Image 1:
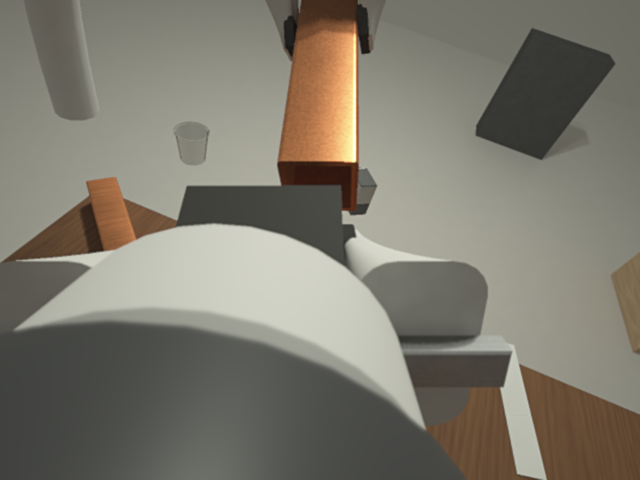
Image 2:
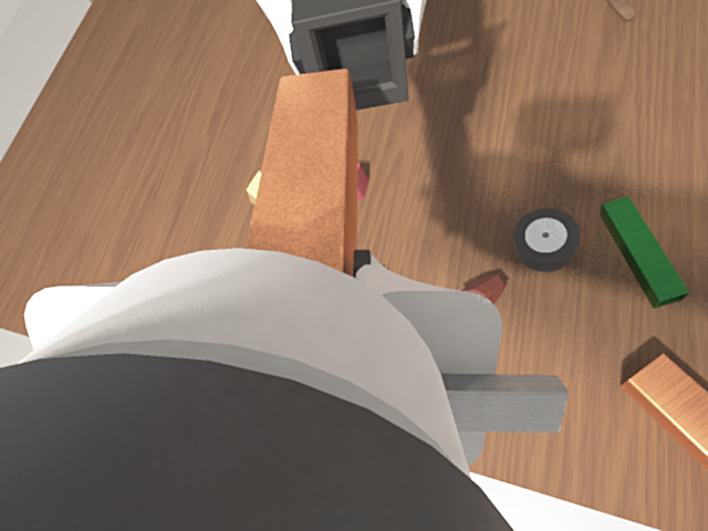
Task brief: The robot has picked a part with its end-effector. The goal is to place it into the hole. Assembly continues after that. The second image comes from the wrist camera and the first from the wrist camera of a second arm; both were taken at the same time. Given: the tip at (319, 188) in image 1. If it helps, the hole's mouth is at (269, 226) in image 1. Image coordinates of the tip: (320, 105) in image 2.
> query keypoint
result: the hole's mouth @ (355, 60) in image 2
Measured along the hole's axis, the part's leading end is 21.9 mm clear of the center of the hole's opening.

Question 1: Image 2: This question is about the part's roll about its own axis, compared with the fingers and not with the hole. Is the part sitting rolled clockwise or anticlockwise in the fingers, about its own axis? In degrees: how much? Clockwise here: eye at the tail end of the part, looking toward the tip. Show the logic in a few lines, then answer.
Across its tip, its midline runs from (287, 108) to (354, 101)
Square in the fingers, that would run from (286, 104) to (354, 105)
So it's rolled about 8° anticlockwise
Answer: anticlockwise, 8°
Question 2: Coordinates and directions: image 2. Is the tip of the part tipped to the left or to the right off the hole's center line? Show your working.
Tip at (320, 105)
50 mm back along its center line: (313, 185)
If it were straight, that would be at (321, 188)
The difference has a component of 7.6 px to the left
At about 2.67 px/mm, that's 7.6 / 2.67 = 2.8 mm
Its tail end leans asin(2.8 / 50) = 3° that way, so its tip points to the right
Answer: right
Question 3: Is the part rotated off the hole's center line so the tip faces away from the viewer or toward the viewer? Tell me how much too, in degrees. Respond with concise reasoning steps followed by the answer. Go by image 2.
Tip at (320, 105)
50 mm back along its center line: (313, 185)
If it were straight, that would be at (321, 188)
The difference has a component of 3.5 px toward the viewer
At about 1.89 px/mm, that's 3.5 / 1.89 = 1.9 mm
Its tail end leans asin(1.9 / 50) = 2° that way, so its tip points away from the viewer
Answer: away, 2°
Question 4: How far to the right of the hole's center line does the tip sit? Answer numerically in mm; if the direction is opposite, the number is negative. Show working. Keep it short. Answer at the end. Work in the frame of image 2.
Tip at (320, 105), hole at (355, 60)
Gap along the axis ≈ 21.9 mm
Pushed straight in, it lands at (320, 75)
Its miss has a component of 35.6 px to the left
Scale that way ≈ 2.16 px/mm
Offset = 35.6 / 2.16 = 16.5 mm
Answer: -16.5
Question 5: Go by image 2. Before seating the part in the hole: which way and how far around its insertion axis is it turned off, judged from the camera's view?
clockwise 2°
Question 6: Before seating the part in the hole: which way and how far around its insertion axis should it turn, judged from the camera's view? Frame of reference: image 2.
counterclockwise 2°
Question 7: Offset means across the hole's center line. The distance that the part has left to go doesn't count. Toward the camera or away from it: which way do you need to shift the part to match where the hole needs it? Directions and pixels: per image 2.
Toward
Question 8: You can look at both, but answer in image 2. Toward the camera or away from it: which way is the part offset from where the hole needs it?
Away
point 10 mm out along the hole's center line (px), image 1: (271, 204)
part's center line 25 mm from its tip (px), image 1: (322, 142)
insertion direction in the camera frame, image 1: [0.00, 0.82, -0.57]
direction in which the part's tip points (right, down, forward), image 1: [-0.05, 0.85, -0.53]
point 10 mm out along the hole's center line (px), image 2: (356, 73)
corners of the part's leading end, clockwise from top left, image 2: (278, 77), (349, 68), (358, 129), (296, 136)
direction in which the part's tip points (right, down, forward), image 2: [0.01, -0.82, 0.57]
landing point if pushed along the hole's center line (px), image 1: (319, 233)
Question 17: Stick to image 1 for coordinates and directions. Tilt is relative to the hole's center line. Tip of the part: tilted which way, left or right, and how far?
3° to the left
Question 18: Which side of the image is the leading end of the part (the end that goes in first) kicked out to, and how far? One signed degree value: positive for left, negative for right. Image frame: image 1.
3°
